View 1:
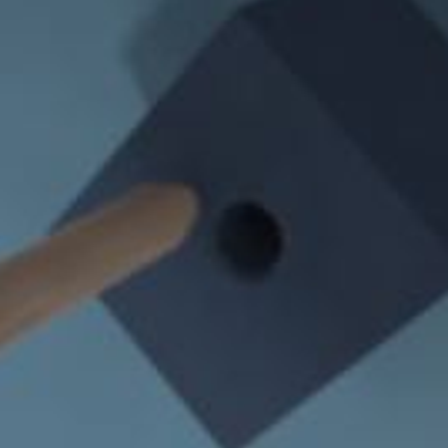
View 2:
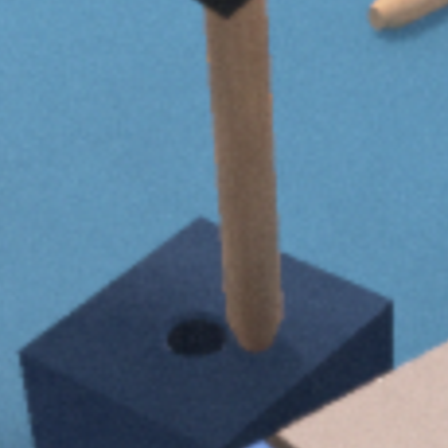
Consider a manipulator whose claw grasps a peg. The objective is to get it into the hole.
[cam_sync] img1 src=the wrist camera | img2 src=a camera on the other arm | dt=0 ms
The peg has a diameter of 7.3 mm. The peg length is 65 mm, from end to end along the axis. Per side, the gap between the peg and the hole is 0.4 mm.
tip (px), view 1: (180, 203)
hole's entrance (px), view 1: (245, 240)
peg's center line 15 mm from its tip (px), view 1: (98, 250)
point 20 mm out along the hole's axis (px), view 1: (134, 308)
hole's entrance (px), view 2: (196, 333)
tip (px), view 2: (256, 341)
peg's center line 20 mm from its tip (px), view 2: (248, 215)
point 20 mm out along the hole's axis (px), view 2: (186, 207)
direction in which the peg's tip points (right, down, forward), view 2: [0.05, 0.71, 0.70]
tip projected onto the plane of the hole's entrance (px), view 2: (256, 342)
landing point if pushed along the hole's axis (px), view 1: (181, 203)
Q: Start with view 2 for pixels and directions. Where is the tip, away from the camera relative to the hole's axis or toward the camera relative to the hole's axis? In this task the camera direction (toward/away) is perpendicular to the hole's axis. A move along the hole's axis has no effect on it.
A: toward
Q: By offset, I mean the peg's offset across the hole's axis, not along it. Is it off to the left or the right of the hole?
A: right
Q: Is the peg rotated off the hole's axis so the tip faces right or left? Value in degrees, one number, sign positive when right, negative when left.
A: 1
